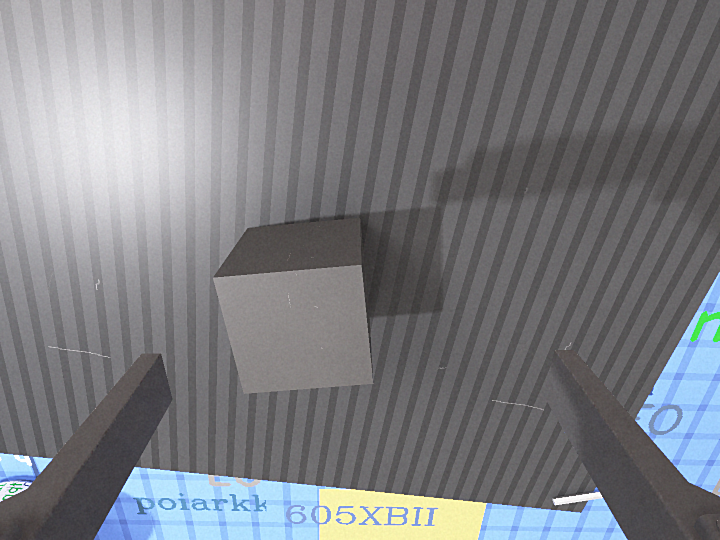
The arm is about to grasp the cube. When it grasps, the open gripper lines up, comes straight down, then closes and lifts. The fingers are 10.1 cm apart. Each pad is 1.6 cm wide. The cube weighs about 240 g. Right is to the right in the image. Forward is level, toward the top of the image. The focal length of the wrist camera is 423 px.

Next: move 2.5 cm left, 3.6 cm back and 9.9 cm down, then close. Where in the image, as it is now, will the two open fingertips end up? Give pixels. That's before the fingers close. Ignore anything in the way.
(210, 307) and (408, 306)

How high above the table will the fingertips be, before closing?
4.0 cm

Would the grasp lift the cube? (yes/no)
yes
